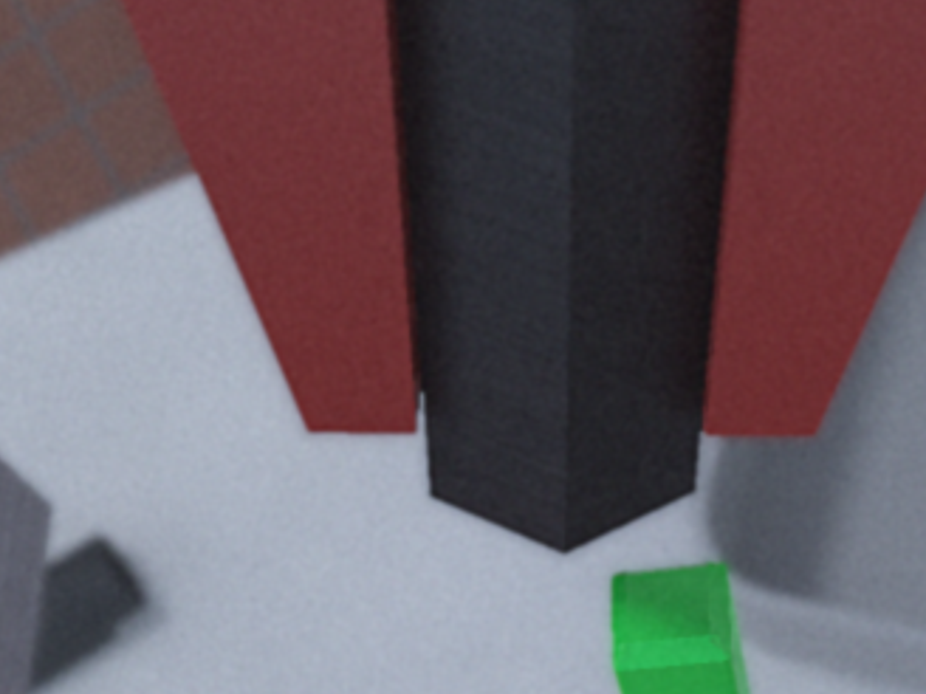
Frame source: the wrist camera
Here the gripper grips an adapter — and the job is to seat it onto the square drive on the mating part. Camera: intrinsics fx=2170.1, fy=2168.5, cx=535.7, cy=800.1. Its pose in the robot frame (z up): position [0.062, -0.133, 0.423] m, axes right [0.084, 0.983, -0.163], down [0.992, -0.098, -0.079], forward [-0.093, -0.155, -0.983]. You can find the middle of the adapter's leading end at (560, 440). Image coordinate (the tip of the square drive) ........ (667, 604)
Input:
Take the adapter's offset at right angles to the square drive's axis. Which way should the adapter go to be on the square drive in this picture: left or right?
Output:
right
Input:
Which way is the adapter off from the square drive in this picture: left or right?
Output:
left
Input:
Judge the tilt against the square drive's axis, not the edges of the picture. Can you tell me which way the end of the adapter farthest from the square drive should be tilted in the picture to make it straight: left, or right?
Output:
Left
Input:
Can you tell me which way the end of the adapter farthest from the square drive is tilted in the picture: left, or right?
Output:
Right
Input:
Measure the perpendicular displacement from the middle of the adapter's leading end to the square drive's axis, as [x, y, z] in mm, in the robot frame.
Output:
[2.0, 3.6, 0.9]
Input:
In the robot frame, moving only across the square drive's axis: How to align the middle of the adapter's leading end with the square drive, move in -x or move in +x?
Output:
+x
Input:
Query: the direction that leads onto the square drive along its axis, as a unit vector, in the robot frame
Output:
[0.41, 0.00, -0.91]
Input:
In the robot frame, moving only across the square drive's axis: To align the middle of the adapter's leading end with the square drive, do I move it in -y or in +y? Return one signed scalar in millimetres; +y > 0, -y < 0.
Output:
4
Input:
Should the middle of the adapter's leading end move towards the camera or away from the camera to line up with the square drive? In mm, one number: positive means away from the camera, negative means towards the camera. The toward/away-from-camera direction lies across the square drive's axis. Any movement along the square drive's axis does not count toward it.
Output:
-3
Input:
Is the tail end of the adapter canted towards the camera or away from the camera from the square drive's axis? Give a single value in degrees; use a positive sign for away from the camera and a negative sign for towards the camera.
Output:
1
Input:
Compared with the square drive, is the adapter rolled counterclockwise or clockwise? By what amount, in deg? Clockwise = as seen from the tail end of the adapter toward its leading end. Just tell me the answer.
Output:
28 degrees clockwise
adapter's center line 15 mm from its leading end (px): (563, 205)
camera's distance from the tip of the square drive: 11.4 cm
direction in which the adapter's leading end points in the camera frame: [0.00, 0.53, 0.85]
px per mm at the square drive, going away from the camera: 15.7
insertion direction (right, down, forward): [0.18, 0.48, 0.86]
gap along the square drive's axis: 12 mm
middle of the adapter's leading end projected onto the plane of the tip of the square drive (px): (598, 577)
